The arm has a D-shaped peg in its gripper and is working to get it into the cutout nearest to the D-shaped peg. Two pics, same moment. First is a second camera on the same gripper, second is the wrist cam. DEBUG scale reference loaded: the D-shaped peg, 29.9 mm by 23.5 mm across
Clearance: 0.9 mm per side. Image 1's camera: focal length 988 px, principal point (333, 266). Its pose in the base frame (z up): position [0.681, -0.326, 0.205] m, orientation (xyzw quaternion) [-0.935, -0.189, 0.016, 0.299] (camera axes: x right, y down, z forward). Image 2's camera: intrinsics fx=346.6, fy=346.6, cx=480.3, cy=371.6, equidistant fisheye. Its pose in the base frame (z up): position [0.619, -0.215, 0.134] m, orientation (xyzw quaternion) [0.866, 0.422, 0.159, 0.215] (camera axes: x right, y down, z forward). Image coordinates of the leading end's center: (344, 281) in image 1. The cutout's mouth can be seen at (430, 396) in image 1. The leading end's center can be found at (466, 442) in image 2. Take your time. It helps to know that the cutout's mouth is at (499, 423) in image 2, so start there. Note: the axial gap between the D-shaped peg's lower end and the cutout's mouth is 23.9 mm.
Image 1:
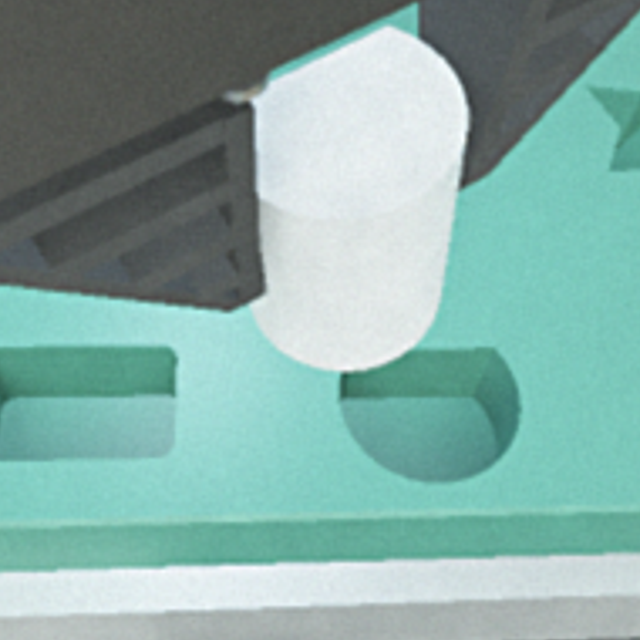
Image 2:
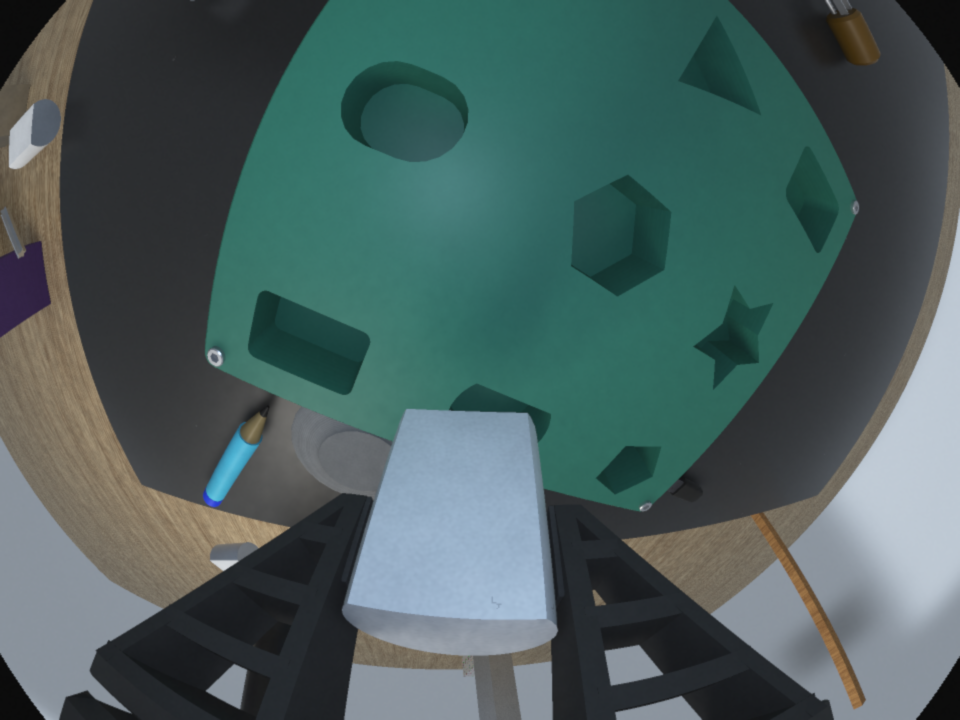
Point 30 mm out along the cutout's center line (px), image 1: (463, 302)
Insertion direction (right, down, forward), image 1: [-0.08, 0.57, 0.82]
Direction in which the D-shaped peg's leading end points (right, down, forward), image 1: [0.02, 0.50, 0.86]
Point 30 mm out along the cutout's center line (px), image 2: (516, 502)
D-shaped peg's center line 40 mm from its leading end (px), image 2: (449, 628)
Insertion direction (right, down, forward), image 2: [-0.09, -0.51, 0.86]
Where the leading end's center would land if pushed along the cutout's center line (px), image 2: (461, 383)
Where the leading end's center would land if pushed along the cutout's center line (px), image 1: (331, 357)

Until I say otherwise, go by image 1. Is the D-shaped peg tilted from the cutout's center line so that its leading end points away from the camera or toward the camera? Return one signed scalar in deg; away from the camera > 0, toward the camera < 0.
6

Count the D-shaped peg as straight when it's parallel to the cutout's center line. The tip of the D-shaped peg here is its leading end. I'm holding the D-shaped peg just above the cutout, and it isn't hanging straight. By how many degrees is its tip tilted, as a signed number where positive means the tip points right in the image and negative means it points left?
5°

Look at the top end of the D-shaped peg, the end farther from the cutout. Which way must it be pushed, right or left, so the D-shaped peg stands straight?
Right

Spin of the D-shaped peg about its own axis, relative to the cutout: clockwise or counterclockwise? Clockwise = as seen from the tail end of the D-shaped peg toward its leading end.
Counterclockwise

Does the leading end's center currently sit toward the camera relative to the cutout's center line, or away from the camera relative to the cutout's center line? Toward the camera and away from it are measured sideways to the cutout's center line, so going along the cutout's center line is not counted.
Away

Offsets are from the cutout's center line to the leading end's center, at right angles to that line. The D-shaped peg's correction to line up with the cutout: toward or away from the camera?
Toward
